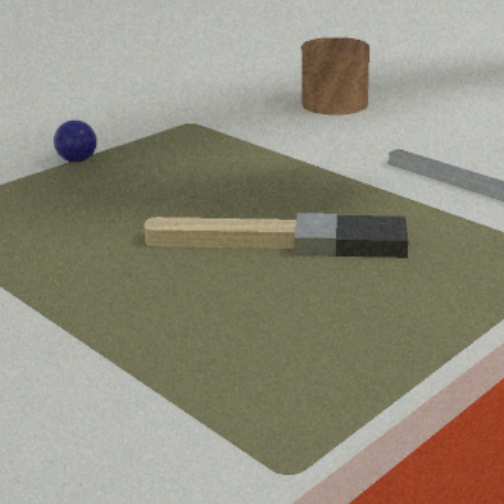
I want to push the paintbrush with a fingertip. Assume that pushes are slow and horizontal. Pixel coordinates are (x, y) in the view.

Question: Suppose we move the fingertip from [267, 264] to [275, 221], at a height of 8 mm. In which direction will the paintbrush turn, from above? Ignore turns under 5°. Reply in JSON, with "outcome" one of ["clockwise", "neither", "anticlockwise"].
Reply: {"outcome": "clockwise"}
